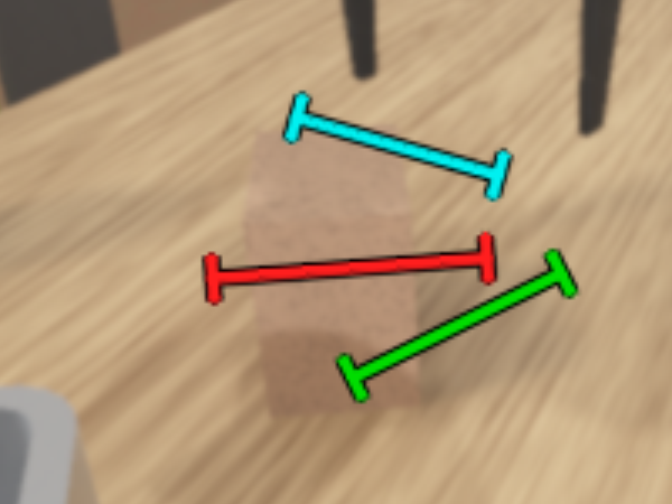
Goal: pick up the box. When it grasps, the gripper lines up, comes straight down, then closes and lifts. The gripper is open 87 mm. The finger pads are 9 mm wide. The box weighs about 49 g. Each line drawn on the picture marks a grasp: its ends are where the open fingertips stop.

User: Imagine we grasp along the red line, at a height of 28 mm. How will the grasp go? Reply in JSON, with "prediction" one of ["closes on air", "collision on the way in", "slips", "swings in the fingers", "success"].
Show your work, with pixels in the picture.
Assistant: Open fingertips: (212, 278) and (487, 258)
Way in: clear.
The fingers overlap it by 36 mm from their tips.
Width at the pads: 45 mm
Once gripped, the pads press on it head-on.
Weight: about 49 g
Center of mass: (335, 265), 5 mm horizontally from the middle of where it's gripped
The pads can hold that.
Answer: {"prediction": "success"}
